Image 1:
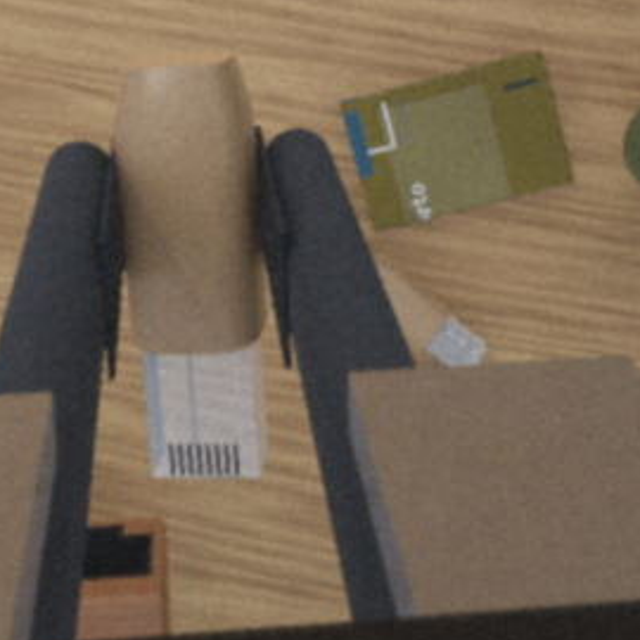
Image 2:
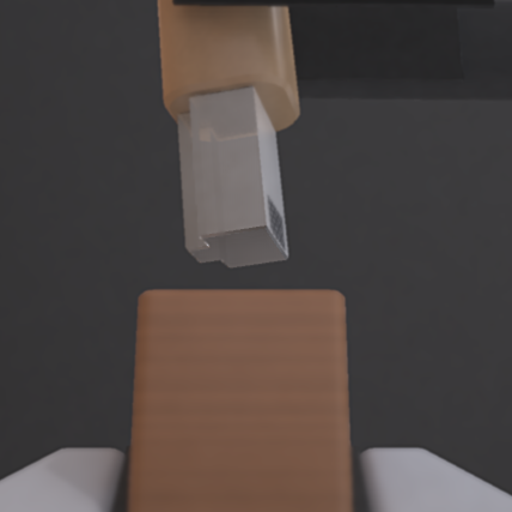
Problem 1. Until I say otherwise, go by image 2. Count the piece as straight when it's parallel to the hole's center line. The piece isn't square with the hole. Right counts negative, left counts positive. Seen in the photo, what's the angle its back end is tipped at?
5.1°
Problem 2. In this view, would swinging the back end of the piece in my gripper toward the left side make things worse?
Yes
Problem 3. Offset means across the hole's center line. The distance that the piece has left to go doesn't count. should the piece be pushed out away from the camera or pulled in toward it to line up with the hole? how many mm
pulled in toward the camera, 13.6 mm
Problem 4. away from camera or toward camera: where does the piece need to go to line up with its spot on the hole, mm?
toward camera, 13.6 mm
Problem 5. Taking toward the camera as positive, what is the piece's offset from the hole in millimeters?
-13.6 mm
